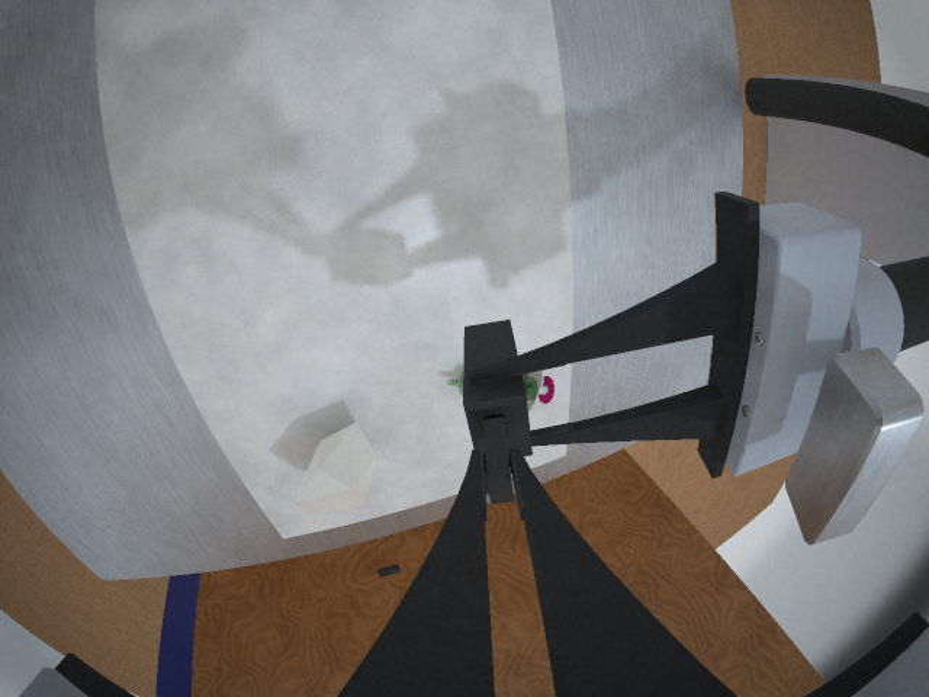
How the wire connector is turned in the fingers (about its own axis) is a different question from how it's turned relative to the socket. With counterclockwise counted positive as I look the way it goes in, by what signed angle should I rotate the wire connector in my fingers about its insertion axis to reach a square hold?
-10°
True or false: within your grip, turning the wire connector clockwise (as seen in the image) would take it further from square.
False
